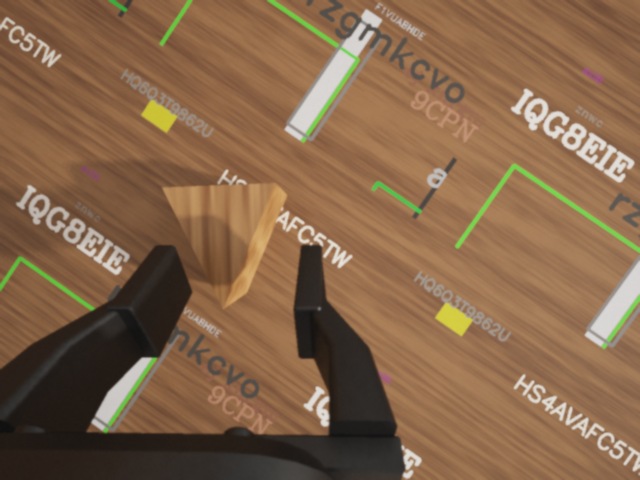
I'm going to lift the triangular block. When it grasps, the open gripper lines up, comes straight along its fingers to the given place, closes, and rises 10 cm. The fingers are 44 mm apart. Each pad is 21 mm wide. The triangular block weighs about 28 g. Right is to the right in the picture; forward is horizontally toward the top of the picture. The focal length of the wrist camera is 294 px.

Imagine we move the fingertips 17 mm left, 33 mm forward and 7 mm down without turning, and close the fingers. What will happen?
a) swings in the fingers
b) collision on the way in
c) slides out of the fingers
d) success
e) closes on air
e

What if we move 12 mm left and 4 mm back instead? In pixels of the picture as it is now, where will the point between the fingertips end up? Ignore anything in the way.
(211, 279)

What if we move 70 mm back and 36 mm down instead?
(264, 401)

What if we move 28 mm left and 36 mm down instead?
(208, 261)

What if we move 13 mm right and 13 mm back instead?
(278, 304)

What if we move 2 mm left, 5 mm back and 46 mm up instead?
(172, 315)

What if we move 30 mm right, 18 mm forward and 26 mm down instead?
(324, 224)

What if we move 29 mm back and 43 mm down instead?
(267, 316)

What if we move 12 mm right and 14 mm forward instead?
(275, 233)
